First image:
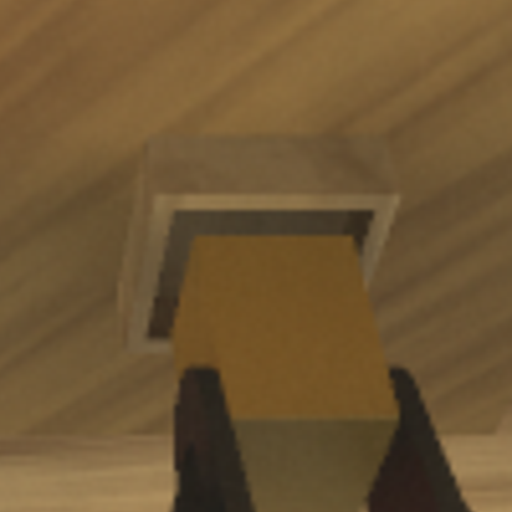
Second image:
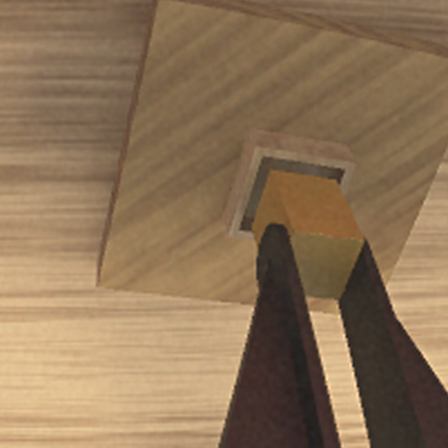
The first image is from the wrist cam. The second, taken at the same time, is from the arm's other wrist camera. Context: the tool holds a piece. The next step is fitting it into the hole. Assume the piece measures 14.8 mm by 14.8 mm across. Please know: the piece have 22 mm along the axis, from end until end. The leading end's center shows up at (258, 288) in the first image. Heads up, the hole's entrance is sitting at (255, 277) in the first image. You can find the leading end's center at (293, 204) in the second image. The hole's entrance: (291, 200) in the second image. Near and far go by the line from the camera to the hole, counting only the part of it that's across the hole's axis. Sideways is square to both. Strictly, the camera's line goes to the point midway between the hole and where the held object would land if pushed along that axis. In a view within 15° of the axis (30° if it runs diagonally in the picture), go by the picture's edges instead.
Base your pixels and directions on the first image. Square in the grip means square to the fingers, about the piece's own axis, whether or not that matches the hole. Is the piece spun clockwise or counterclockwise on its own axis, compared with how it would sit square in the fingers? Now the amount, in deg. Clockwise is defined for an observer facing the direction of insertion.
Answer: 0°

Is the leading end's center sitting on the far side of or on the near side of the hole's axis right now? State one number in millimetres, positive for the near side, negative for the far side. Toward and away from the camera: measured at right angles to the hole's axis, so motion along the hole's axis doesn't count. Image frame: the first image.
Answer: 0

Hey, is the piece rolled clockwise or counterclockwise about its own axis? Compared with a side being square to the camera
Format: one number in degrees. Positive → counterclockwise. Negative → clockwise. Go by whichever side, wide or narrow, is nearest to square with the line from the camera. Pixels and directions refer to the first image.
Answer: -18
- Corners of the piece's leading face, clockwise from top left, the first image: (194, 235), (352, 235), (317, 337), (170, 337)
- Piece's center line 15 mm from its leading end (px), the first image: (283, 410)
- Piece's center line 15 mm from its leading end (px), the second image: (309, 246)
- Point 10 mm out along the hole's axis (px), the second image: (302, 227)
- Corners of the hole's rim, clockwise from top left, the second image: (262, 155), (345, 169), (318, 241), (238, 230)
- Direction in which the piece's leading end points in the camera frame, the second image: [-0.02, -0.58, 0.82]
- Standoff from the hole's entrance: 1 mm
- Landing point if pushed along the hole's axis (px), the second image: (291, 200)
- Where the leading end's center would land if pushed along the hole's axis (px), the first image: (255, 277)
